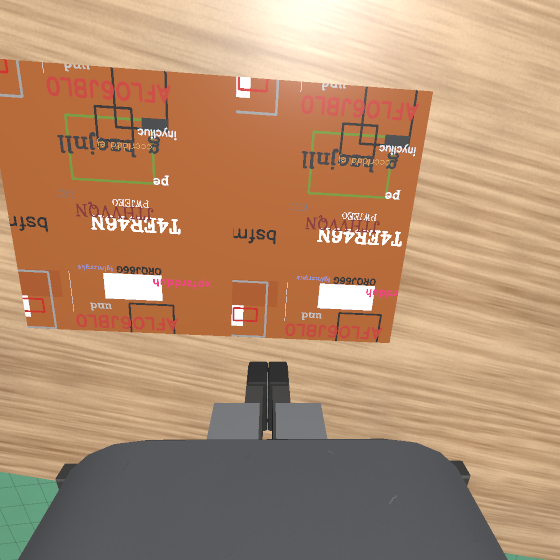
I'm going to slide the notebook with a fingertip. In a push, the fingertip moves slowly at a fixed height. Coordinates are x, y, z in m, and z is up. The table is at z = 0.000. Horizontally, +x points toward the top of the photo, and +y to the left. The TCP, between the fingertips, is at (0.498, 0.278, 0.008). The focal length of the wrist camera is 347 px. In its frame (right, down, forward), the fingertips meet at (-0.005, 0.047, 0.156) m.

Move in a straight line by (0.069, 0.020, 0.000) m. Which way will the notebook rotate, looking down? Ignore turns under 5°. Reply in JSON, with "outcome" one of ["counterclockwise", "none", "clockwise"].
{"outcome": "none"}

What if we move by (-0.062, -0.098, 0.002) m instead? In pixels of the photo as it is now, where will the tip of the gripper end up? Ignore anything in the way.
(465, 489)
